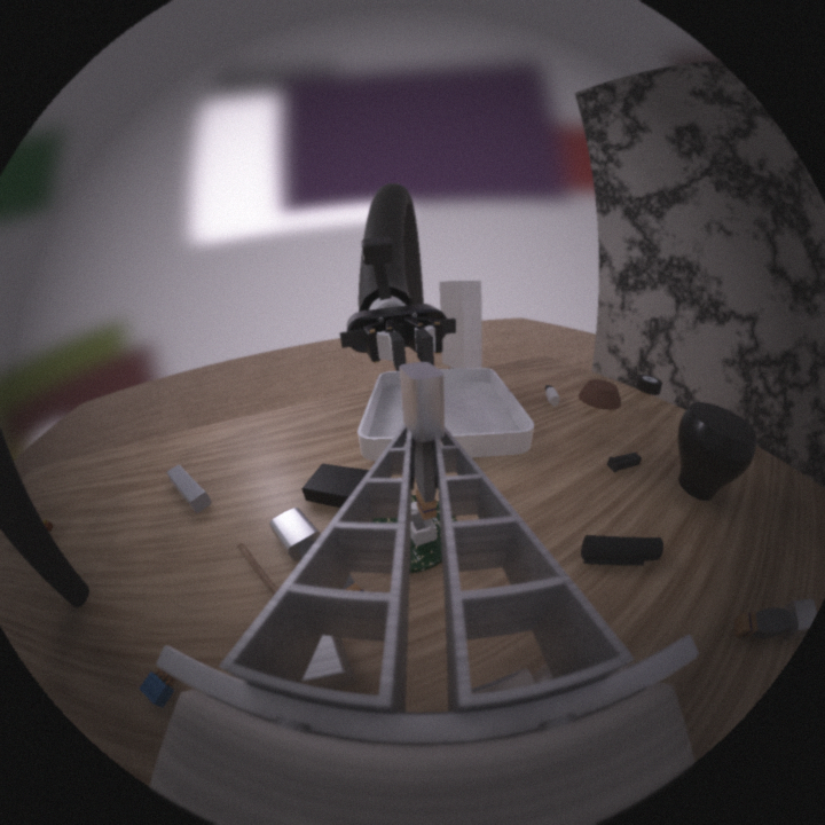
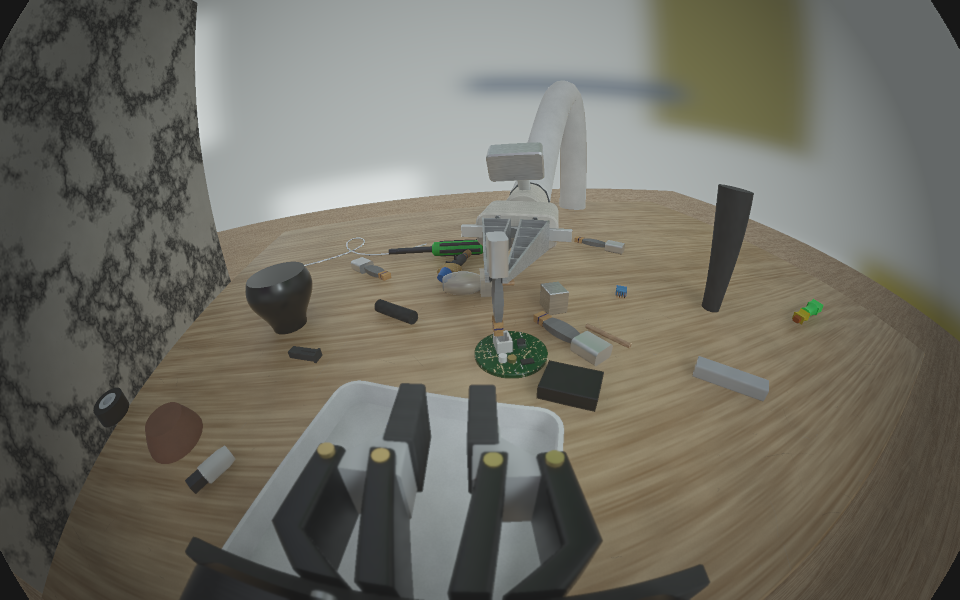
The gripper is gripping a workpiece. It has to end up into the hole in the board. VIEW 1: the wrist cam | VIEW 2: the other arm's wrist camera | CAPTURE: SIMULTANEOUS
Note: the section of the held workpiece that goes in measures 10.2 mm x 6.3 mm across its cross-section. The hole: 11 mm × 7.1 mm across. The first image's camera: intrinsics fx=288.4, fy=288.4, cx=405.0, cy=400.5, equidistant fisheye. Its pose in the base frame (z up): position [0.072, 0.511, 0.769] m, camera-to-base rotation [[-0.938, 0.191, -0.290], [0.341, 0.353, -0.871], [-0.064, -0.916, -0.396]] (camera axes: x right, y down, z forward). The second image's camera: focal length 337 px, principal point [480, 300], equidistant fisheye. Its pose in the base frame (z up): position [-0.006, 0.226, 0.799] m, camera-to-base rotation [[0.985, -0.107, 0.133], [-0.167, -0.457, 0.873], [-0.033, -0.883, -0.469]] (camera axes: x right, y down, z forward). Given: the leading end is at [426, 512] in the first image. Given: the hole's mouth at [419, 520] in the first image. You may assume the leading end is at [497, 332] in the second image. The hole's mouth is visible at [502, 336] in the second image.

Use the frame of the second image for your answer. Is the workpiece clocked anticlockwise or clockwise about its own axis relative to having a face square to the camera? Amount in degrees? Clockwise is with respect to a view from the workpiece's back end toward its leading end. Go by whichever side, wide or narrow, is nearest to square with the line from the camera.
Hard to tell from this view: probably between 3 degrees clockwise and 26 degrees anticlockwise. I'd look again from closer, or from another side.

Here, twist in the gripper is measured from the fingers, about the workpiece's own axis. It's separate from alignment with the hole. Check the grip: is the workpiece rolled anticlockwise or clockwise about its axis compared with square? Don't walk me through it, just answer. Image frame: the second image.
anticlockwise

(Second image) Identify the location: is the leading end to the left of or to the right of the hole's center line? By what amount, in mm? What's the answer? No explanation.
left, 3.4 mm

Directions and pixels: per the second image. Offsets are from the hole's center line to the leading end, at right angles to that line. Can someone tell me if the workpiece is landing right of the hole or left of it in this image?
It's landing left of it.

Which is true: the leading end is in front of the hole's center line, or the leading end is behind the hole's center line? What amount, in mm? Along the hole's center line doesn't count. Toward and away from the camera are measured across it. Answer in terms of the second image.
in front, 1.0 mm
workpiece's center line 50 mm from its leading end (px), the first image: [422, 420]
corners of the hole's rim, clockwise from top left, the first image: [409, 515], [422, 511], [431, 525], [417, 530]
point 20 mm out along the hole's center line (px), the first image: [418, 490]
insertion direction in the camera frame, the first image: [0.06, 0.92, 0.40]
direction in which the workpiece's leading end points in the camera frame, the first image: [0.07, 0.92, 0.40]
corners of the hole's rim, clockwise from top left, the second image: [496, 333], [505, 331], [509, 340], [499, 341]
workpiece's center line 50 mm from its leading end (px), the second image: [497, 266]
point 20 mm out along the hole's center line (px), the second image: [502, 312]
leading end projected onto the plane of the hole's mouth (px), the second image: [497, 337]
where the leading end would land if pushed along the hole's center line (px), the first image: [426, 517]
